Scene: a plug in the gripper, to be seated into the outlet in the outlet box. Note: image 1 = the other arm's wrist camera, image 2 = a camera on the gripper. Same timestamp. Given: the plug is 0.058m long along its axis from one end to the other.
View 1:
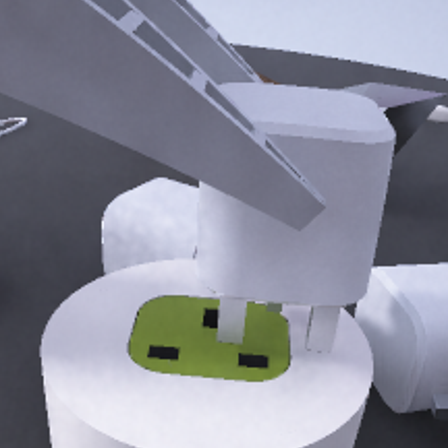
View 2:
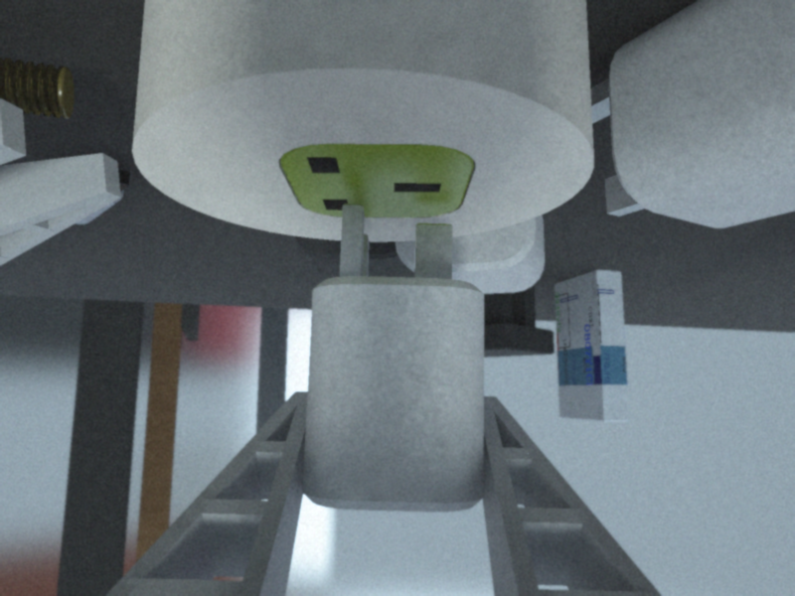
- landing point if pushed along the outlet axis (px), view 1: (272, 330)

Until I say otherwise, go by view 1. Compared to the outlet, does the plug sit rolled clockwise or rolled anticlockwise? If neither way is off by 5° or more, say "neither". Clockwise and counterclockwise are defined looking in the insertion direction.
neither

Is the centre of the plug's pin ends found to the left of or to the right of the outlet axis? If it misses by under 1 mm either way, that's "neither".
right

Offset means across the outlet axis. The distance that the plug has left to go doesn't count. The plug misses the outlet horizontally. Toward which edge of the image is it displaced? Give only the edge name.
right
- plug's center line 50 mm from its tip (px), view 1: (295, 135)
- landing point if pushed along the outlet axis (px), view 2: (400, 212)
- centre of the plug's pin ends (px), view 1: (273, 321)
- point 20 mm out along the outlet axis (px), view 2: (377, 287)
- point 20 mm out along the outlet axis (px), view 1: (216, 266)
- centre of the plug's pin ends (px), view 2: (400, 224)
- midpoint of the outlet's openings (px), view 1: (211, 334)
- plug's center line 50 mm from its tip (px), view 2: (394, 456)
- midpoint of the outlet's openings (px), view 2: (379, 187)

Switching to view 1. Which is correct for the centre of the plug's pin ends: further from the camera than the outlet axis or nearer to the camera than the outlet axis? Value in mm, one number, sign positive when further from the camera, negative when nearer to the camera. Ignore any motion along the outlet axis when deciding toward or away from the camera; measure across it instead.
+5

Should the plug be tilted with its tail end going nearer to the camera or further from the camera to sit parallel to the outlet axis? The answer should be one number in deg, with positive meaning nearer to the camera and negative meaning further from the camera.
-1

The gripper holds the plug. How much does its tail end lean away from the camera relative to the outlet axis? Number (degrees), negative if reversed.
-1
